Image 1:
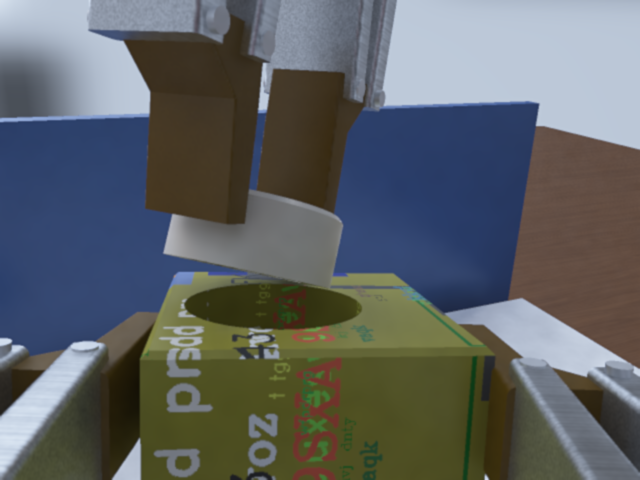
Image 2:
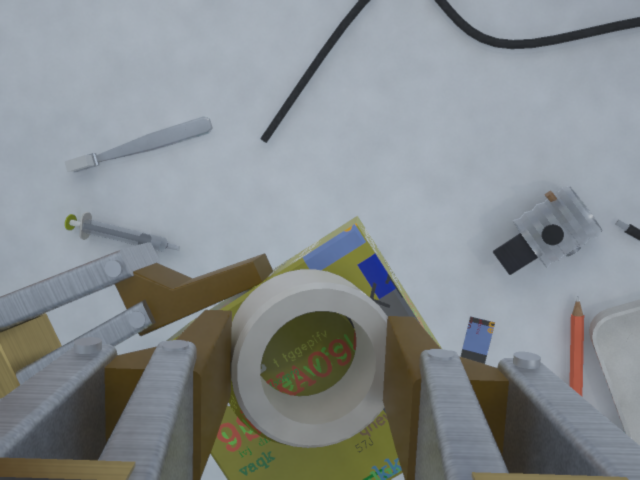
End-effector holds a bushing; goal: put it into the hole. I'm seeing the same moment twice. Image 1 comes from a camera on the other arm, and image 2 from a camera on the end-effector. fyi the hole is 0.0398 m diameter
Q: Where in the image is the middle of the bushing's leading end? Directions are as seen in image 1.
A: (247, 271)

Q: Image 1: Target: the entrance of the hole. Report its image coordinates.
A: (274, 303)

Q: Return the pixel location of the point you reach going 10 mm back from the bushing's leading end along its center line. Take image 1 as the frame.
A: (256, 230)

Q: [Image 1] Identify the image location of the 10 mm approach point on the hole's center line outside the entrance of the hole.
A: (275, 259)

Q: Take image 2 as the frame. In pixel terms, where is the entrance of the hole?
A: (294, 373)

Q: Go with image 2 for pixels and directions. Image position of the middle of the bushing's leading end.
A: (305, 345)

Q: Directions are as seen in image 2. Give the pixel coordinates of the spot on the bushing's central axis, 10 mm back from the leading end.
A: (313, 358)

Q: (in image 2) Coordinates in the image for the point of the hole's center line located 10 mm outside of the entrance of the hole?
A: (290, 385)

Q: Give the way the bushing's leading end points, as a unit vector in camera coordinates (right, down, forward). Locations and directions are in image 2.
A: [-0.21, -0.14, 0.97]

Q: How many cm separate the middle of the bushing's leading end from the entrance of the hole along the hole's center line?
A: 0.6 cm

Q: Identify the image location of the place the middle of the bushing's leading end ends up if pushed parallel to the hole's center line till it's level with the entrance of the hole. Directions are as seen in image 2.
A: (307, 340)

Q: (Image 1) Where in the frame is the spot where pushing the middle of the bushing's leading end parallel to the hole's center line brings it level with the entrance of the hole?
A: (247, 295)

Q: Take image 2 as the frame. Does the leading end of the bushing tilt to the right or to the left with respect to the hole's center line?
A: left

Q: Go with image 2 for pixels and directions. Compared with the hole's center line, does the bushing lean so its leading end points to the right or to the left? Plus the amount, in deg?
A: left, 16°

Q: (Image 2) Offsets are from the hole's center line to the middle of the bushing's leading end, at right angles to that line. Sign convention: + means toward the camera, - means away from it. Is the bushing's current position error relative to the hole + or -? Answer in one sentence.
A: The error is +.
